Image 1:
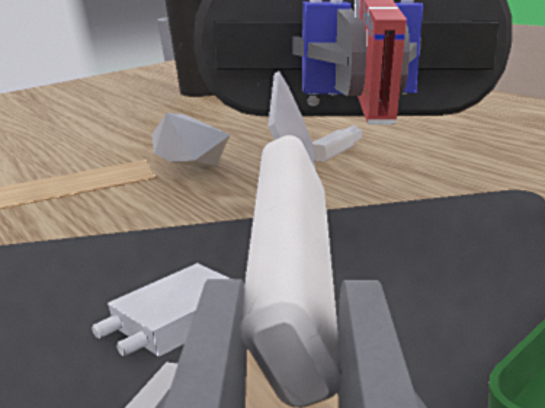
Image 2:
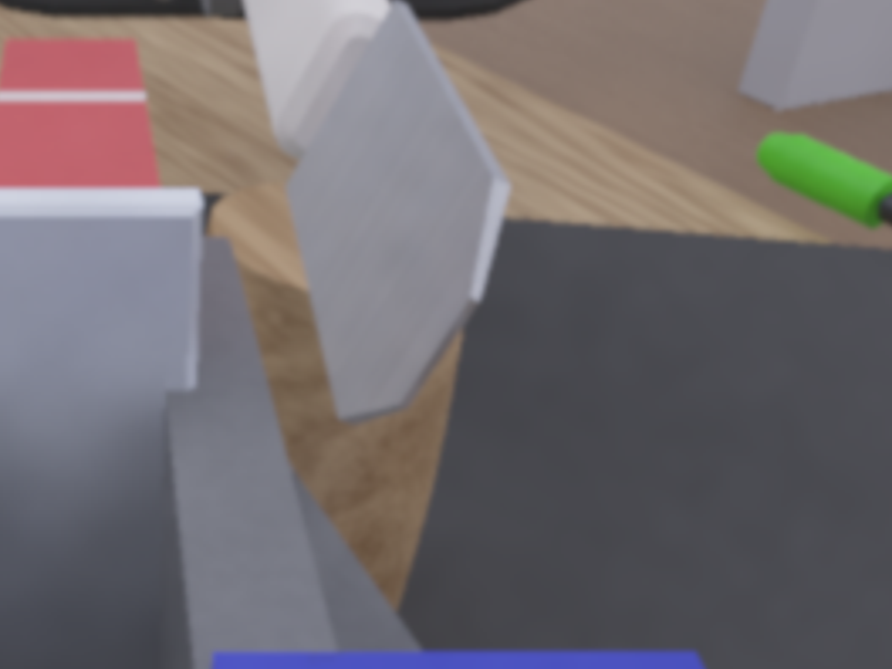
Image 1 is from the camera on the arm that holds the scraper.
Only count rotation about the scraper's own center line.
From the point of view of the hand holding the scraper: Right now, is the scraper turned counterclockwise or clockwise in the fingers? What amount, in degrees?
25° counterclockwise

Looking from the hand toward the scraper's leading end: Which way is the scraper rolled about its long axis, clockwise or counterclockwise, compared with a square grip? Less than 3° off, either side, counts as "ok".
counterclockwise

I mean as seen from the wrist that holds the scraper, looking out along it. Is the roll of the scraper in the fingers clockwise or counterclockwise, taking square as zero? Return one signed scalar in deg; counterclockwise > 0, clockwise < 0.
25

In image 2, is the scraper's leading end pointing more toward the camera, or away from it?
toward

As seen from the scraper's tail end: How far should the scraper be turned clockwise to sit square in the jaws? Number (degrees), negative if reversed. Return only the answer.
25
